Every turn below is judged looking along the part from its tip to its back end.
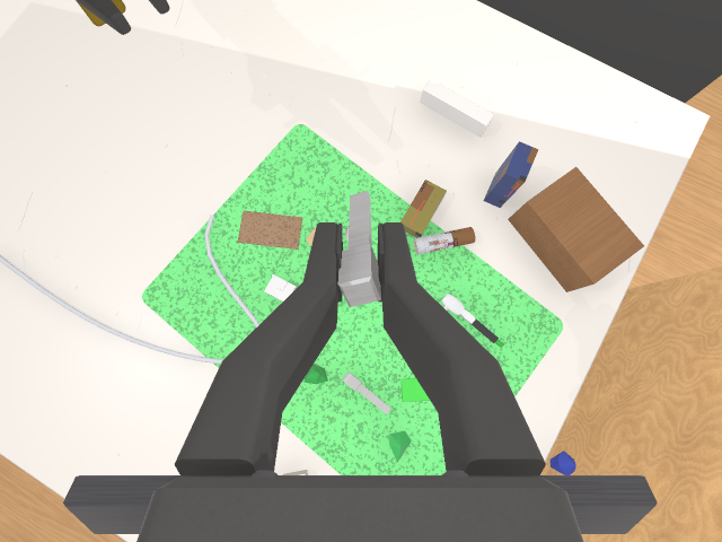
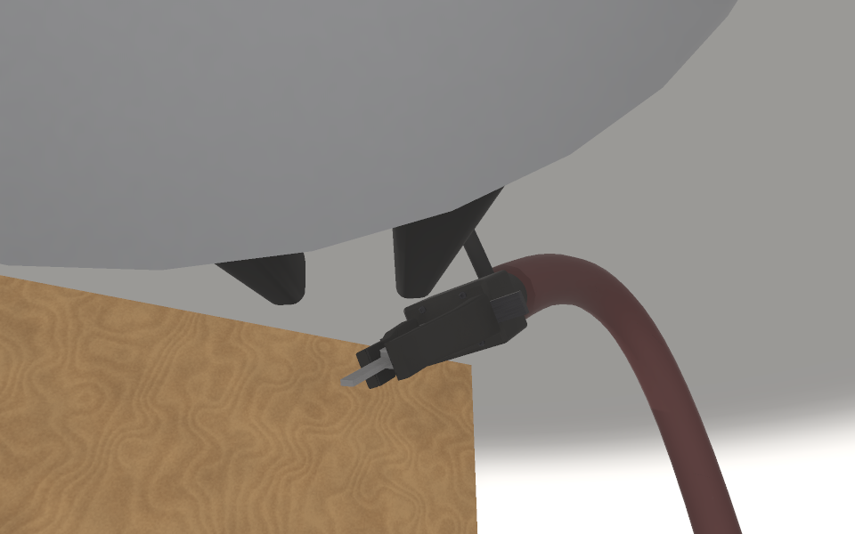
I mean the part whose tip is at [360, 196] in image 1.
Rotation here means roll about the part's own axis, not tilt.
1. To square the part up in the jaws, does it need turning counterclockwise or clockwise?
counterclockwise

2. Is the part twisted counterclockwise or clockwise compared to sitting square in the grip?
clockwise
